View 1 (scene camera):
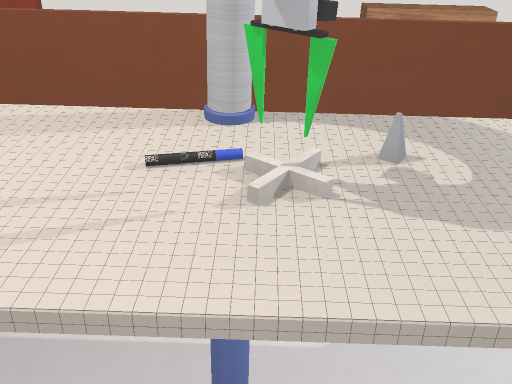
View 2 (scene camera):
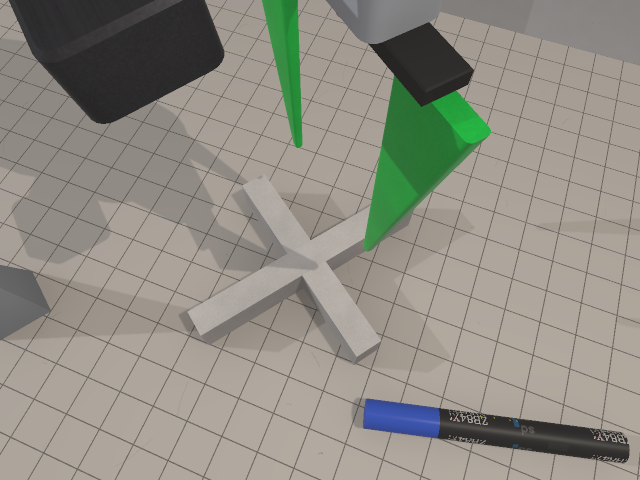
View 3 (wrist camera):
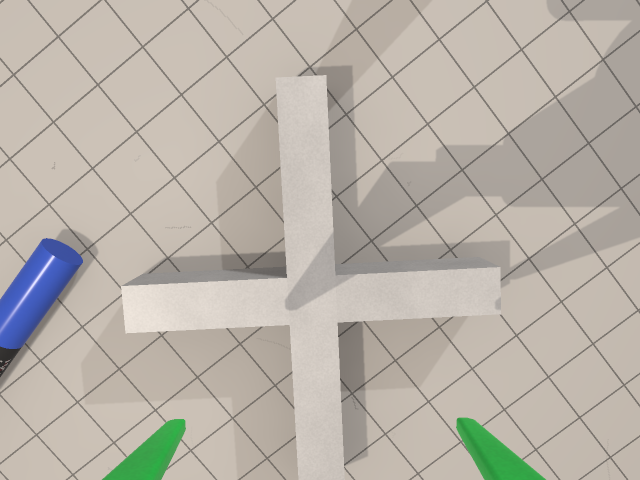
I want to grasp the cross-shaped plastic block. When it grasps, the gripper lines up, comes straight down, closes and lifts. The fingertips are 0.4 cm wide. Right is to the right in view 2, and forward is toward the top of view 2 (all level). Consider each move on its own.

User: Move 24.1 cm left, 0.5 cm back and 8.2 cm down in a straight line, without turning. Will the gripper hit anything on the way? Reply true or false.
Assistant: true

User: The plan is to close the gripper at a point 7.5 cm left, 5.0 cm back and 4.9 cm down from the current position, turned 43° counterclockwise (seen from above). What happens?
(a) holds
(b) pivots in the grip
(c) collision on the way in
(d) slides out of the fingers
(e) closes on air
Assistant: e

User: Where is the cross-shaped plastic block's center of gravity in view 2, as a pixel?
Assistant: (306, 264)
